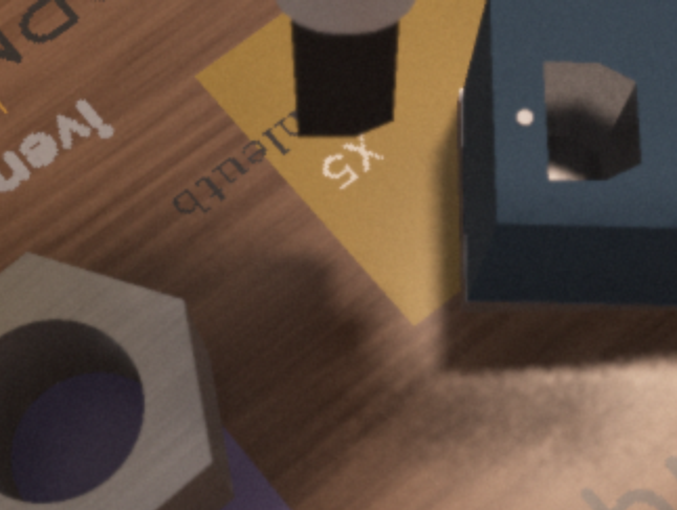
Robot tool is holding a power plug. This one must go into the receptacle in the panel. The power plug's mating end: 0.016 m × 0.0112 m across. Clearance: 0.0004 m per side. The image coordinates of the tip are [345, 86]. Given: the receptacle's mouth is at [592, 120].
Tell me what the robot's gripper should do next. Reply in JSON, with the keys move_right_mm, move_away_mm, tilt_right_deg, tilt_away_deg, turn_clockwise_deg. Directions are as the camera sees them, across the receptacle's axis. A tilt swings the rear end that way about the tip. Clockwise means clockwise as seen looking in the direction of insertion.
{"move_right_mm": 30.5, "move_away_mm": 9.0, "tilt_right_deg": 5, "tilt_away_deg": -9, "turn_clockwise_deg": 0}
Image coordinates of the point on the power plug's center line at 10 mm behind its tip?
[345, 17]
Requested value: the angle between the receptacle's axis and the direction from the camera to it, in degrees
36°
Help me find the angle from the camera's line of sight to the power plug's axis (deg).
45°
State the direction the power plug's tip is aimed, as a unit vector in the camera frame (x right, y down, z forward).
[0.00, 0.38, 0.92]
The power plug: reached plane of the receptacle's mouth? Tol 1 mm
no
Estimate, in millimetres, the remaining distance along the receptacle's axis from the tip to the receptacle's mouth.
7 mm
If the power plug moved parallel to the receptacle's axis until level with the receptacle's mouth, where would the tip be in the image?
[343, 118]
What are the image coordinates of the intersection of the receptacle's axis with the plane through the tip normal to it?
[608, 89]
